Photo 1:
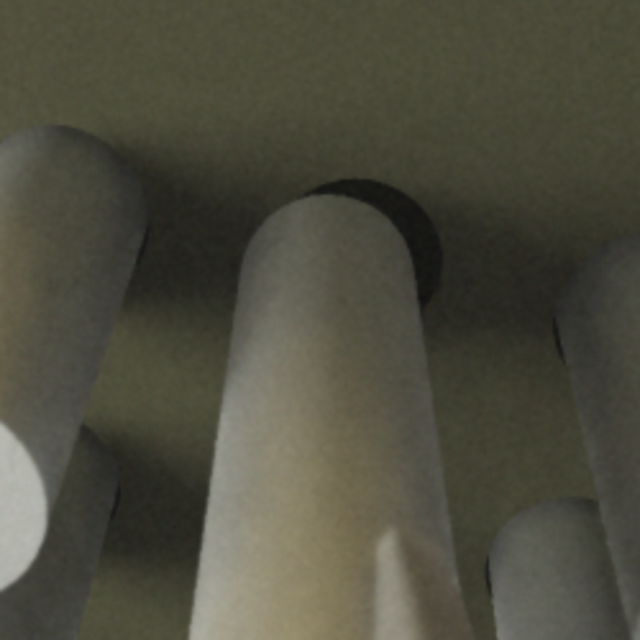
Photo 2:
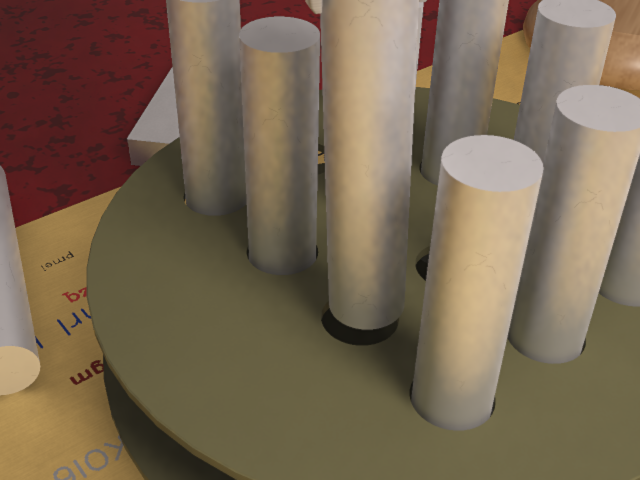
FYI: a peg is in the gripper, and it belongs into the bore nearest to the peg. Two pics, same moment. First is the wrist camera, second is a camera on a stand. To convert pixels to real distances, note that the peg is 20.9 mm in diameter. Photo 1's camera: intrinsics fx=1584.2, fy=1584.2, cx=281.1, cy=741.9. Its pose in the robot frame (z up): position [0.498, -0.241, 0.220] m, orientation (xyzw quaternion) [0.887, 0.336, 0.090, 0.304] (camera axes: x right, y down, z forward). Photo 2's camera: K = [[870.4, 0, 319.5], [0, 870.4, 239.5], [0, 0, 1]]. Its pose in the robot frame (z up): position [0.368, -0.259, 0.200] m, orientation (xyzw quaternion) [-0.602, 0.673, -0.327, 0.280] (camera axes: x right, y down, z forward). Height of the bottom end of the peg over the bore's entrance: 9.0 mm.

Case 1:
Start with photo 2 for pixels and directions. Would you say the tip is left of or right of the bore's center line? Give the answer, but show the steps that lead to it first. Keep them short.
Tip at (366,302), bore at (359,317)
Gap along the axis ≈ 9.0 mm
Pushed straight in, it lands at (365,325)
Its miss has a component of 5.8 px right
Scale that way ≈ 3.52 px/mm
Offset = 5.8 / 3.52 = 1.6 mm
=> Right
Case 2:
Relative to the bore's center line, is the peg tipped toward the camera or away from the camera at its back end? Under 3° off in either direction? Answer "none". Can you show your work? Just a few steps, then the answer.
If it were straight, the peg would be seen about 47° from end-on
It's seen about 46° from end-on
Its back end leans 47 - 46 = 1° toward the camera, so its tip points away from the camera
=> none
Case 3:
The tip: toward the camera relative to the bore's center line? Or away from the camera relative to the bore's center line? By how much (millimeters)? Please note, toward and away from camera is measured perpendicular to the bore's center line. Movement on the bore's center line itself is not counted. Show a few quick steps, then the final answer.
Photo 2: tip at (366,302), bore at (359,317)
Photo 1: tip at (327,283), bore at (354,268)
Let g be the gap along the axis, d the offset away from photo 2's camera, and s the offset to the right in photo 2
s ≈ 1.7 mm
In photo 2 it looks 4.3 mm out along the axis: 0.72 g + 0.69 d = 4.3
In photo 1 it looks -3.2 mm across the axis (right is positive): 0.61 d - 0.79 s = -3.2
Solving: g = 8.9 mm, d = -3.0 mm
=> 3.0 mm toward
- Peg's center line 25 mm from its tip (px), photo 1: (327,360)
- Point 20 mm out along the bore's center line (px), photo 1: (352,331)
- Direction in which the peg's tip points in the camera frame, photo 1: [0.02, -0.57, 0.82]
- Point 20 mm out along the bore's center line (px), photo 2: (363,264)
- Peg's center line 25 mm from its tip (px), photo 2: (367,232)
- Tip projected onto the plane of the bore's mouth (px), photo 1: (328,256)
